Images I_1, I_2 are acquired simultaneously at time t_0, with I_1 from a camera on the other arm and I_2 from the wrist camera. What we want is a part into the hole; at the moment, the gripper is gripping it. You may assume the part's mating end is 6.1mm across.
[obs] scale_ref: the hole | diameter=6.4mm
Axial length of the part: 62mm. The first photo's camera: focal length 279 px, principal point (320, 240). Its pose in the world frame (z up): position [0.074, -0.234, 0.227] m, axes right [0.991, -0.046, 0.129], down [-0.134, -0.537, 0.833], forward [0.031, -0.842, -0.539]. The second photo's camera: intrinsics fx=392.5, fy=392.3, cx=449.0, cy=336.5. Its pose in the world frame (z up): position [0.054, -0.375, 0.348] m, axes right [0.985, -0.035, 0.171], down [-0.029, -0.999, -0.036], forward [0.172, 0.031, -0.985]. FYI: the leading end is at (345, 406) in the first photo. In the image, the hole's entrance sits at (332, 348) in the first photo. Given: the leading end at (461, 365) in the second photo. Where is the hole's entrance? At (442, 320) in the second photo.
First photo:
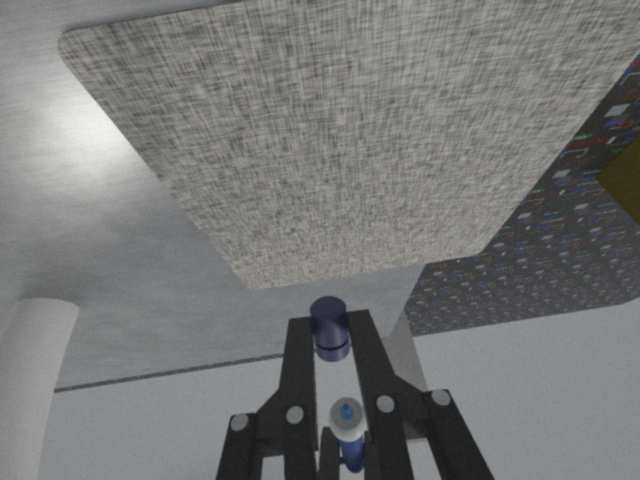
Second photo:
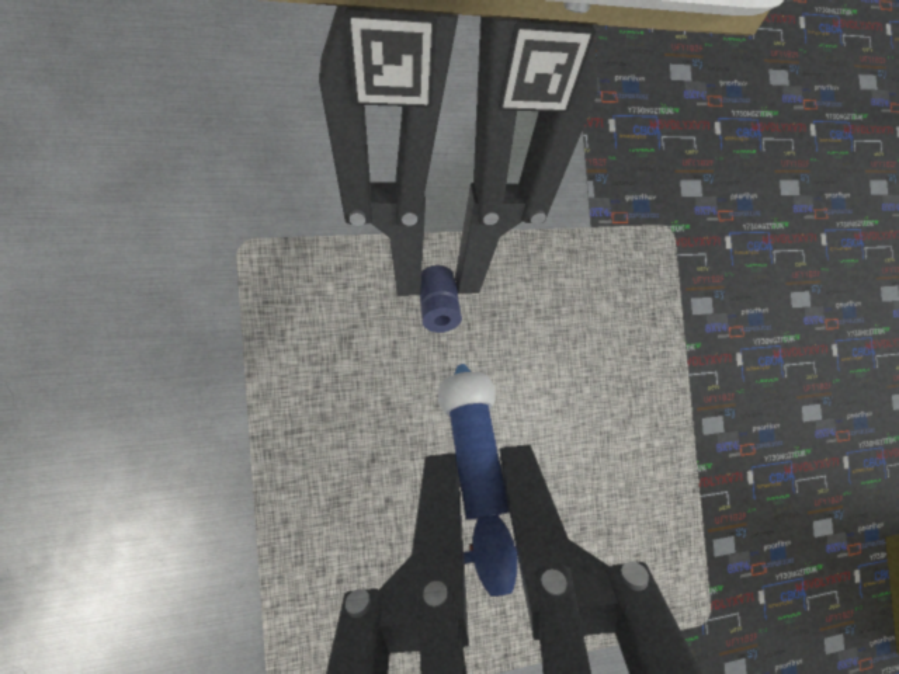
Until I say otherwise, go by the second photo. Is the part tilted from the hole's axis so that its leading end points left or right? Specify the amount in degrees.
Left, 1 deg

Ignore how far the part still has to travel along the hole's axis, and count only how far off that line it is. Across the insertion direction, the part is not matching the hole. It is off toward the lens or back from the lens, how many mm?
Toward the lens, 8.6 mm.

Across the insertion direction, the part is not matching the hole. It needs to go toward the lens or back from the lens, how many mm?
Back from the lens, 8.6 mm.

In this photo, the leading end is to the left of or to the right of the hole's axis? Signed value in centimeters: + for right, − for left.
0.41

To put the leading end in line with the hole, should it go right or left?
Left

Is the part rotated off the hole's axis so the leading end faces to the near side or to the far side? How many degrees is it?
Near side, 8 deg
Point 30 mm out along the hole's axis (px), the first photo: (338, 395)
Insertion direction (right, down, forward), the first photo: [-0.11, -0.91, -0.39]
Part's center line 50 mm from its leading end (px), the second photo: (491, 538)
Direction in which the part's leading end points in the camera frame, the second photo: [-0.15, -0.88, 0.45]
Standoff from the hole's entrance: 2.59 cm
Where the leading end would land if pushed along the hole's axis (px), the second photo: (451, 304)
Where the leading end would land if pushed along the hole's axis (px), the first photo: (340, 364)

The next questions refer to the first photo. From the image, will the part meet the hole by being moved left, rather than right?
Yes
